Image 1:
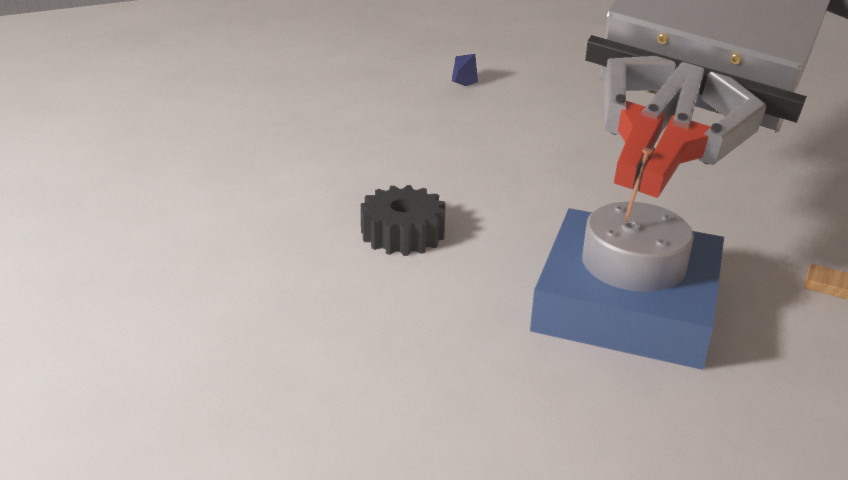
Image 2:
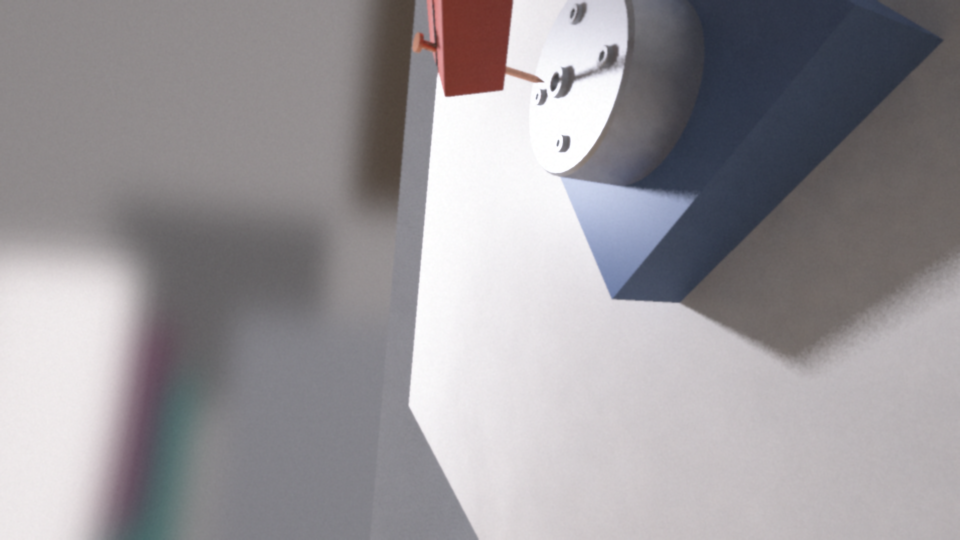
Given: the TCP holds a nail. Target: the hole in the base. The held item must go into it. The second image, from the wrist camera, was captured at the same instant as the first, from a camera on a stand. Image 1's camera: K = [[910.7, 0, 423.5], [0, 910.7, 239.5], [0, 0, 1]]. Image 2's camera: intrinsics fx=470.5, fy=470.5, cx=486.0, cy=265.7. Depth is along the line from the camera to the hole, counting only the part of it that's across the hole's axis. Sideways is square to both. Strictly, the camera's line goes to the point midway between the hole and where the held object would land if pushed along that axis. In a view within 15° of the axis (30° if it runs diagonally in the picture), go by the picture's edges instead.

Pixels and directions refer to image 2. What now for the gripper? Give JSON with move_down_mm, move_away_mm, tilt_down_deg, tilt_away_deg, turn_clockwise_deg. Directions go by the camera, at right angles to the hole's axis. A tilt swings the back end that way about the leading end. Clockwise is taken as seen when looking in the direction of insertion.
{"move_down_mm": -0.6, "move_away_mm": -3.0, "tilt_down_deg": 3, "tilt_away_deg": 9, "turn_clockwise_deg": 0}
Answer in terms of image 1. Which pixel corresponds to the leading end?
(625, 223)
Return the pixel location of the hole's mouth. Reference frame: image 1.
(631, 224)
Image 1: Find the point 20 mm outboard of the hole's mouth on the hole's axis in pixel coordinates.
(637, 184)
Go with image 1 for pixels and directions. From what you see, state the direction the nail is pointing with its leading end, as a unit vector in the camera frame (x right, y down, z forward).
[-0.17, 0.87, 0.46]
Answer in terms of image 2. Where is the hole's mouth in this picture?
(554, 81)
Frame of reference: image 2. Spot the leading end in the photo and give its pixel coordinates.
(544, 82)
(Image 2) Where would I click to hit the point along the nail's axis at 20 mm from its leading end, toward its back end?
(476, 60)
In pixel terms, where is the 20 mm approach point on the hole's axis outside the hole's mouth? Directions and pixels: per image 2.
(479, 64)
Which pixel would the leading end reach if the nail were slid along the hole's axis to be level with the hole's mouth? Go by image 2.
(549, 83)
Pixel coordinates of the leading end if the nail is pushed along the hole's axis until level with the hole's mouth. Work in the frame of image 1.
(624, 225)
